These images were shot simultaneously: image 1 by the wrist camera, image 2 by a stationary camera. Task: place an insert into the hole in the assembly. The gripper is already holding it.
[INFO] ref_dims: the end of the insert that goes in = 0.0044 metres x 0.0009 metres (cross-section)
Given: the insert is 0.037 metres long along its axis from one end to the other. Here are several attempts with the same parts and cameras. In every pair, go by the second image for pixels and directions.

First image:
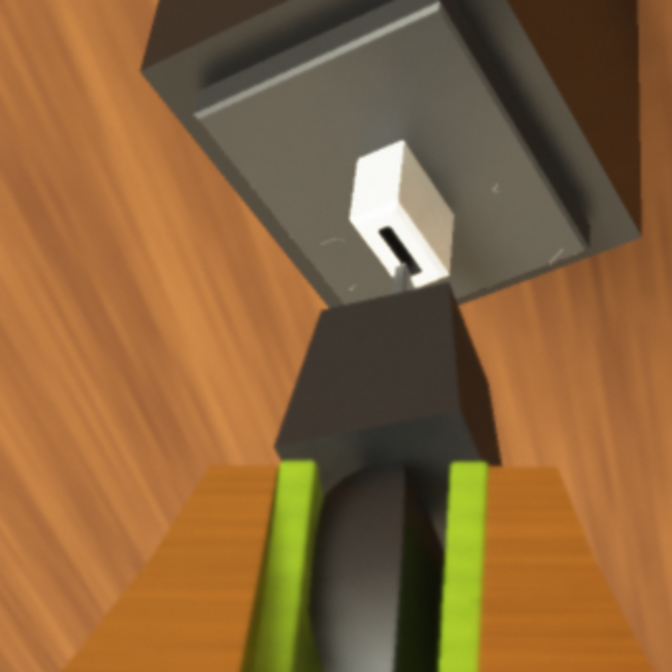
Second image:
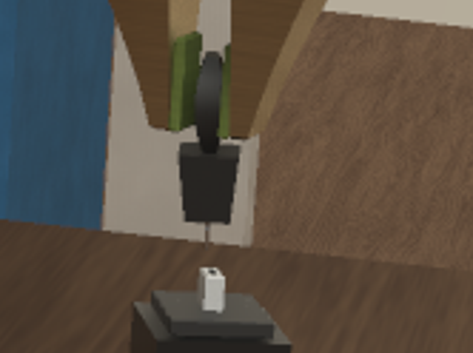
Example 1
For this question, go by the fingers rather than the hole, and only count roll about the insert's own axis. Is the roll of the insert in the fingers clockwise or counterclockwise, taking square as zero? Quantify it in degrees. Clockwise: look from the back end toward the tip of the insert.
counterclockwise, 15°
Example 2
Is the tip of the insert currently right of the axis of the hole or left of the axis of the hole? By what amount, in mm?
left, 1.3 mm
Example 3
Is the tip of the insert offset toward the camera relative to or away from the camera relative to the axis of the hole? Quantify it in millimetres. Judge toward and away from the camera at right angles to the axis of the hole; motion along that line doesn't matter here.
toward, 0.7 mm
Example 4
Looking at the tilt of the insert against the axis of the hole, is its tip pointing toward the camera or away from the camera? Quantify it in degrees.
away, 1°
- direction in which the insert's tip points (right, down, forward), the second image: [-0.08, 0.95, 0.31]
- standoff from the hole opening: 4.9 mm

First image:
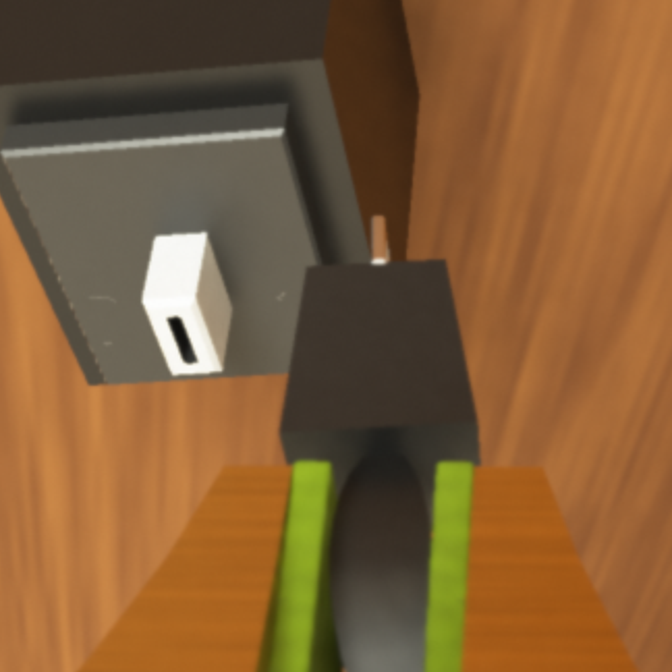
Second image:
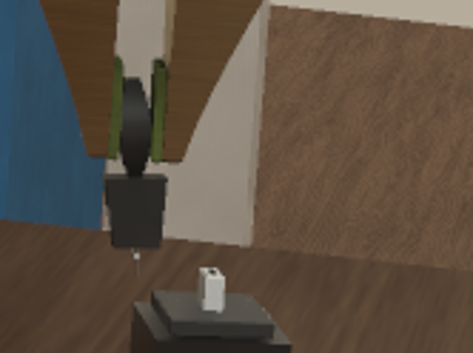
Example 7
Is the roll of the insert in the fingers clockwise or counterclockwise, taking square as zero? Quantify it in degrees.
0°
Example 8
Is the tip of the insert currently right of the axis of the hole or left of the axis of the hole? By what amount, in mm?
left, 13.9 mm
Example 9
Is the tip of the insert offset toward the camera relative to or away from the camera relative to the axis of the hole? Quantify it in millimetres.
toward, 11.0 mm
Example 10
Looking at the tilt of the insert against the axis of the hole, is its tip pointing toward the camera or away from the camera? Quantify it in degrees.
toward, 7°
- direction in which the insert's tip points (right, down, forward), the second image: [-0.01, 0.98, 0.18]
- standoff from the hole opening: 0.4 mm

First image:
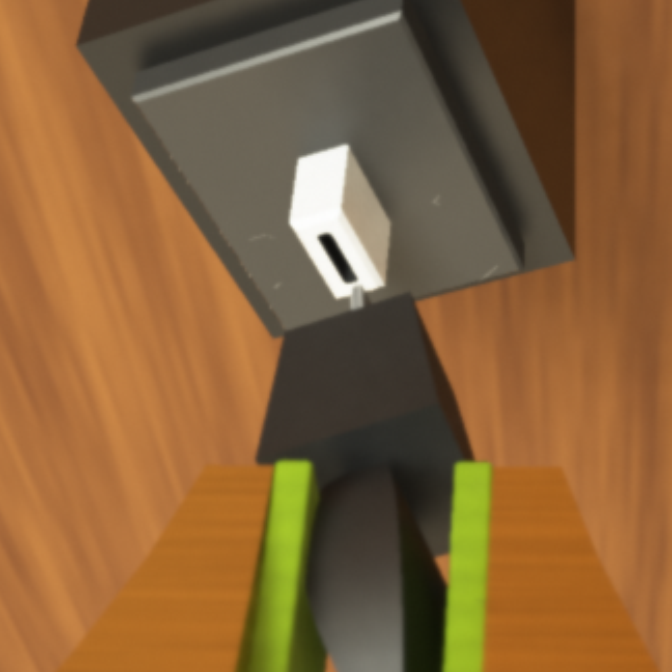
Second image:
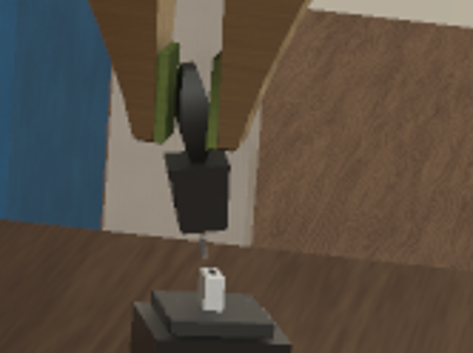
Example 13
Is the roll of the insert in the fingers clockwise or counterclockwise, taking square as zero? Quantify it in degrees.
counterclockwise, 16°
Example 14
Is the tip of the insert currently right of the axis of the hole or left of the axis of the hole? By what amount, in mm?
left, 1.8 mm
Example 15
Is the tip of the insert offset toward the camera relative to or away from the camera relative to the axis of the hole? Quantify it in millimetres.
away, 2.1 mm
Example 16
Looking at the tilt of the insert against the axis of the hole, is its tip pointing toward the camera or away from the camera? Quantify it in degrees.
away, 6°
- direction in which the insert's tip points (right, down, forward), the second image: [0.01, 0.92, 0.39]
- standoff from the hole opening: 2.9 mm

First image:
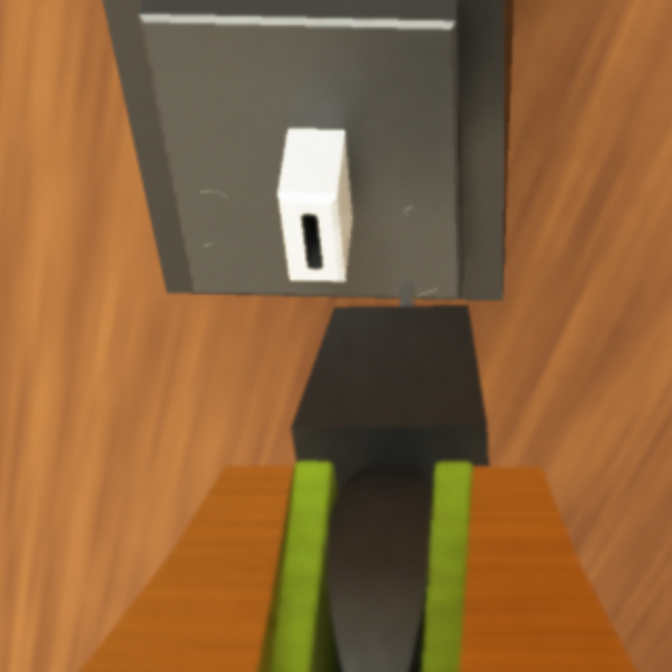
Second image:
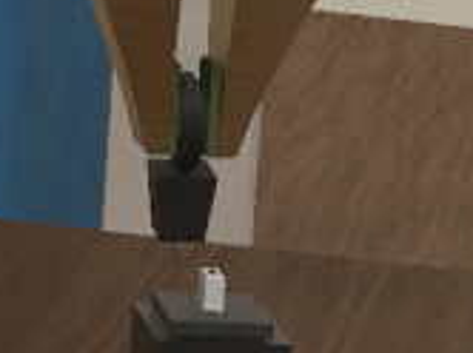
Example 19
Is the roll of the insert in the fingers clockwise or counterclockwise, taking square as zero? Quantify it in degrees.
0°
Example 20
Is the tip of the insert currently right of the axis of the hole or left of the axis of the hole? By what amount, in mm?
left, 7.0 mm
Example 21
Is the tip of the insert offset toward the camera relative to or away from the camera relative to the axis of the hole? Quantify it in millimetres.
away, 3.9 mm
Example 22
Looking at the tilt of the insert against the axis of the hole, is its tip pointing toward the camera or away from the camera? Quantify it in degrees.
away, 6°
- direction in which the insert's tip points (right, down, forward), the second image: [-0.14, 0.92, 0.37]
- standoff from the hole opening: 0.4 mm

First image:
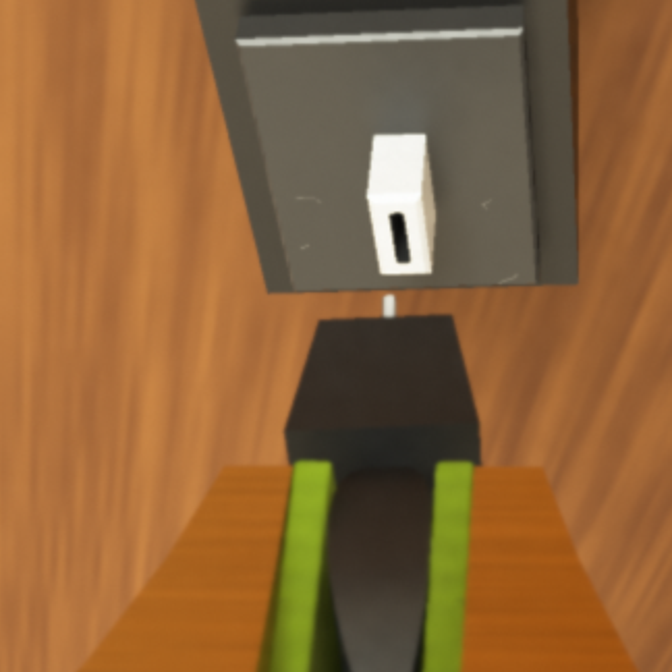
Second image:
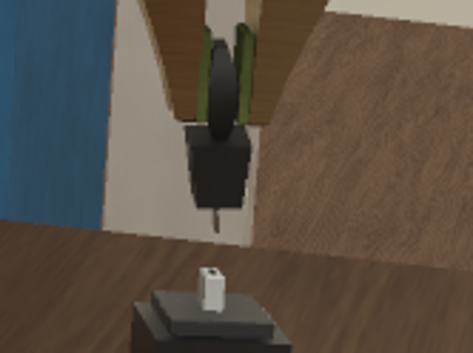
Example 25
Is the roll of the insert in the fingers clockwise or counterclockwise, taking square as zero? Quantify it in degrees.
0°
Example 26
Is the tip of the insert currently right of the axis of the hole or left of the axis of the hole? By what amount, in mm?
right, 0.1 mm
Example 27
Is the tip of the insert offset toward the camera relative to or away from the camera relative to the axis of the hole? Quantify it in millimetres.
0.0 mm
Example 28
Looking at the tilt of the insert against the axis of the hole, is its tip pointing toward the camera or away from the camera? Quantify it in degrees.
away, 10°
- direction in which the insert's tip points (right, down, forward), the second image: [-0.10, 0.89, 0.44]
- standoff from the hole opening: 8.4 mm
